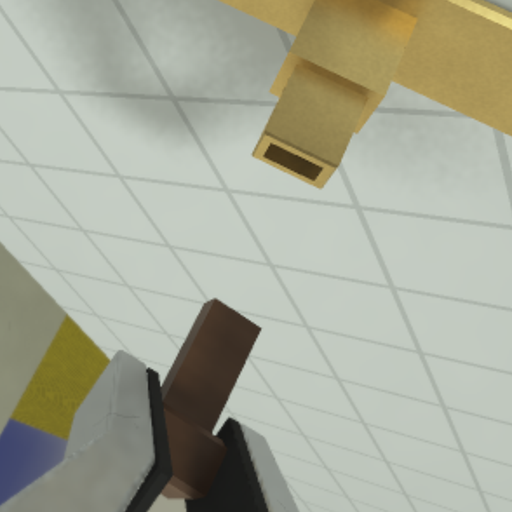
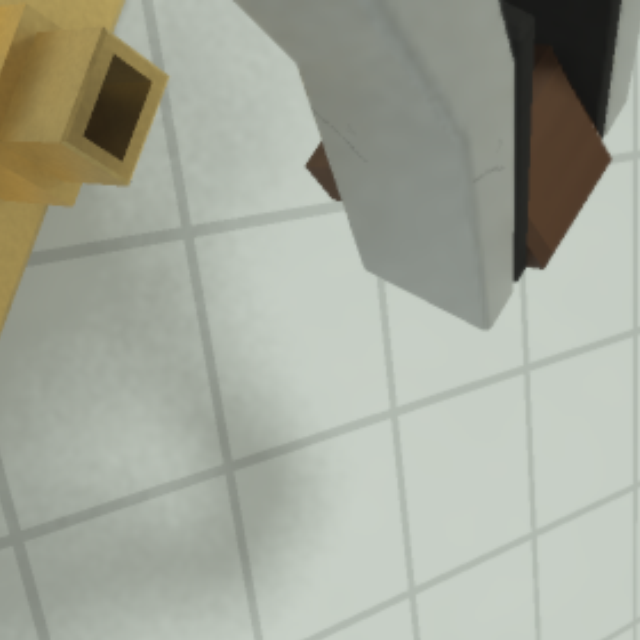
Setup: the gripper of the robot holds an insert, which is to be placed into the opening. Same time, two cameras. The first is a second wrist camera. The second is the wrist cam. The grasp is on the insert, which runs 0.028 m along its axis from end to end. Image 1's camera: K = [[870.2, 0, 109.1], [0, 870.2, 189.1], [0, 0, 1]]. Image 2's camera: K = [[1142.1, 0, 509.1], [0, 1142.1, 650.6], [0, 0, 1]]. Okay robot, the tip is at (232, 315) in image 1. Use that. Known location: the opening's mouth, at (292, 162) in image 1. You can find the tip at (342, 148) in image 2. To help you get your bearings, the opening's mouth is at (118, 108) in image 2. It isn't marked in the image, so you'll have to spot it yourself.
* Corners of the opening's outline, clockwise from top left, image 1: (270, 142), (323, 168), (314, 181), (262, 156)
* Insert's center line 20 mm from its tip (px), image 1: (176, 429)
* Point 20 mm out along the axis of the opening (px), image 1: (244, 267)
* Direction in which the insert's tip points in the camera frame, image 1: [0.47, -0.77, 0.42]
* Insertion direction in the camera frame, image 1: [0.45, -0.79, 0.42]
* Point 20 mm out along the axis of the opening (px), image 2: (230, 107)
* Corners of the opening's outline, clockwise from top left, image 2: (113, 53), (152, 81), (122, 161), (83, 136)
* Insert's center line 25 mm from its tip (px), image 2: (527, 160)
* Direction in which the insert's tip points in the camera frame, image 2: [-0.72, -0.31, 0.62]
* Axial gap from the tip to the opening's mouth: 23.7 mm
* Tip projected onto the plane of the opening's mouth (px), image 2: (204, 144)
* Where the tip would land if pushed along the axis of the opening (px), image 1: (287, 196)

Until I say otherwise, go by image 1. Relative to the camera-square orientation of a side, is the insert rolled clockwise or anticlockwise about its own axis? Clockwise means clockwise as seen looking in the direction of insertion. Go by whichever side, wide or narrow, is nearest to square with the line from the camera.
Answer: Clockwise

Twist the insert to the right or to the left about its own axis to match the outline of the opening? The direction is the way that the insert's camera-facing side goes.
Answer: Left

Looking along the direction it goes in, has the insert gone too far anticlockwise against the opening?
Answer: No

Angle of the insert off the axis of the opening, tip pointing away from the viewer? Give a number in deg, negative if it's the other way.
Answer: 1

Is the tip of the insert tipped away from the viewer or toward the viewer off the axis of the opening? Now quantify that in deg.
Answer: Away, 1°

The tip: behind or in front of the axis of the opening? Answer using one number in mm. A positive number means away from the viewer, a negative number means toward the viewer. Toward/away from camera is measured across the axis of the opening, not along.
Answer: 10.6

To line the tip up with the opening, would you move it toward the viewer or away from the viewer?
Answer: Toward

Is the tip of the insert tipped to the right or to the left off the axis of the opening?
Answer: Right

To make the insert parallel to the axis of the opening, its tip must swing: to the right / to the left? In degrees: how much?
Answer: Left, 2°

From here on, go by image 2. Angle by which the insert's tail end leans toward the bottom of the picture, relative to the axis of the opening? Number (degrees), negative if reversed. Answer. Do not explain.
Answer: 1

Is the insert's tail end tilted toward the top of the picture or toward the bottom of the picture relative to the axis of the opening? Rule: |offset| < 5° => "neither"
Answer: neither

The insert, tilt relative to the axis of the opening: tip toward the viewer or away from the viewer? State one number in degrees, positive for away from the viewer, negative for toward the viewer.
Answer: 1
